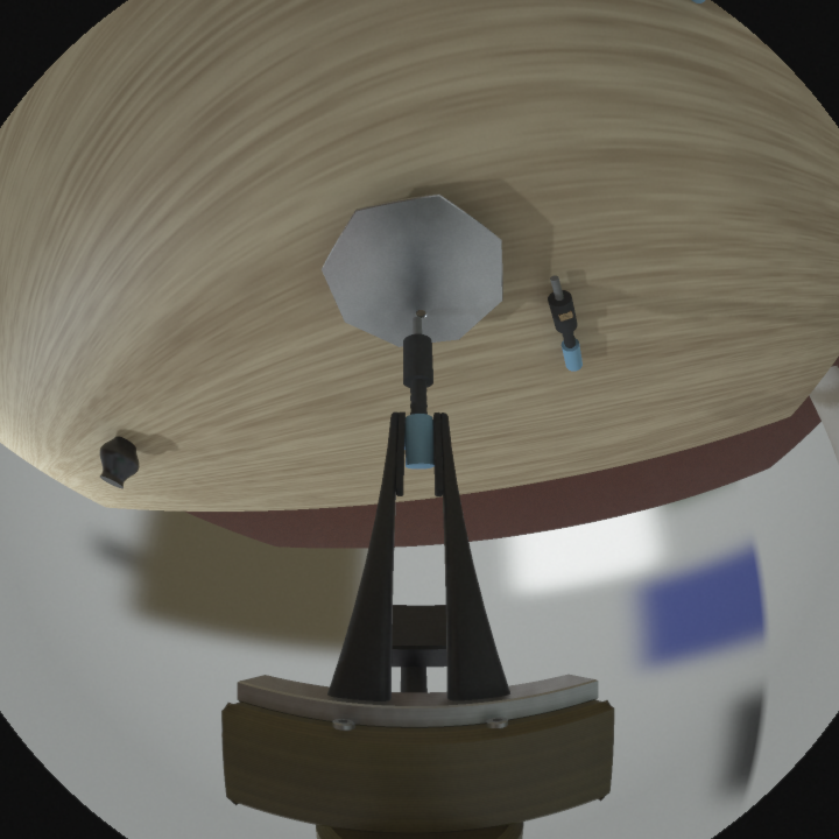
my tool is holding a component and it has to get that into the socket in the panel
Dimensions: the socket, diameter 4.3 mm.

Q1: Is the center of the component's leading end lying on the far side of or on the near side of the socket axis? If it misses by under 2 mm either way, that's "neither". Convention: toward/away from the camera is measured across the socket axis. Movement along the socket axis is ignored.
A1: neither
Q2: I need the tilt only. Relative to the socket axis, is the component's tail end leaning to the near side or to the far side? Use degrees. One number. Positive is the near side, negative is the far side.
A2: -13
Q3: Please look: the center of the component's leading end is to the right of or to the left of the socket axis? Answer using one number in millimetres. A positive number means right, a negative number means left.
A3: -2
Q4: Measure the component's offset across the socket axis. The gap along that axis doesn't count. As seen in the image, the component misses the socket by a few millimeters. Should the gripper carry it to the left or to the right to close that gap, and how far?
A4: To the right, 2 mm
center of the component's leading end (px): (417, 319)
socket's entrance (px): (421, 314)
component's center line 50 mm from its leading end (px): (419, 440)
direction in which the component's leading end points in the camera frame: [-0.02, -0.94, 0.34]
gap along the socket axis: 3 mm
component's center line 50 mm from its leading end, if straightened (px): (417, 426)
